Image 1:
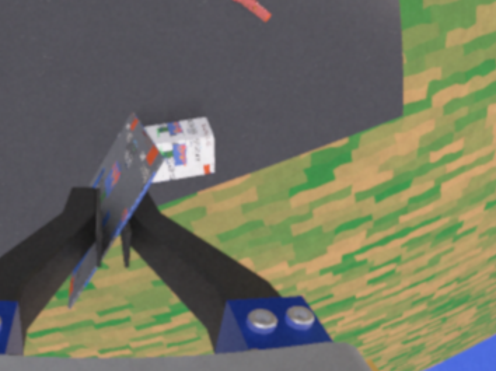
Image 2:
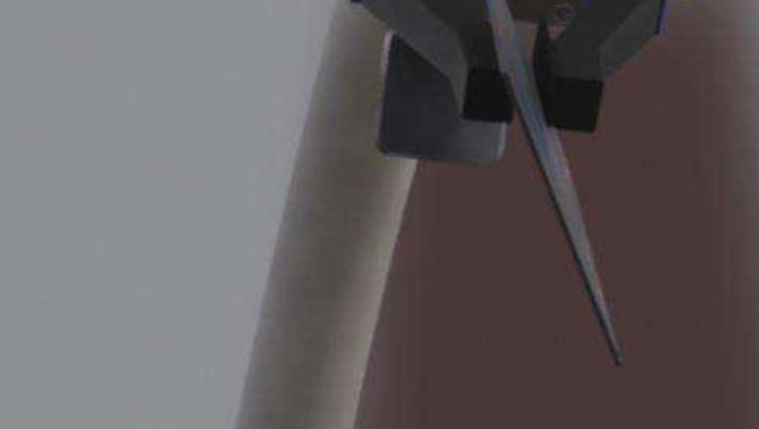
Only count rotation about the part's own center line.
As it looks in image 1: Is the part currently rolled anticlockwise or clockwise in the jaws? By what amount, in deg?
28 degrees clockwise
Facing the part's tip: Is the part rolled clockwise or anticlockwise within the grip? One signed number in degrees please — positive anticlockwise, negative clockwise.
+28
